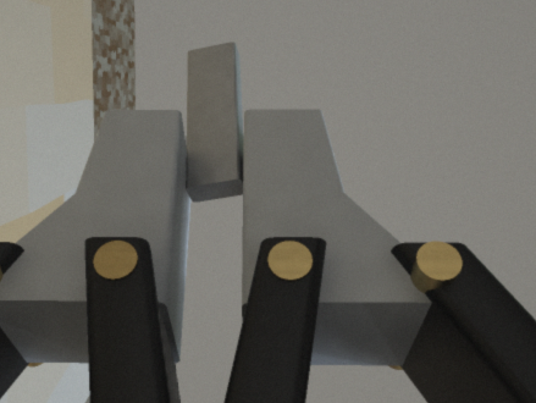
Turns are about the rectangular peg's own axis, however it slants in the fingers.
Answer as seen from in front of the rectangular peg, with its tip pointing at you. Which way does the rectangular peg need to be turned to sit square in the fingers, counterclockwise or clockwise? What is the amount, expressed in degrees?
Counterclockwise, 12°

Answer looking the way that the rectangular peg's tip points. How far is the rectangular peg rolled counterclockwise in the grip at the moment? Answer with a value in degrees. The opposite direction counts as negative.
12
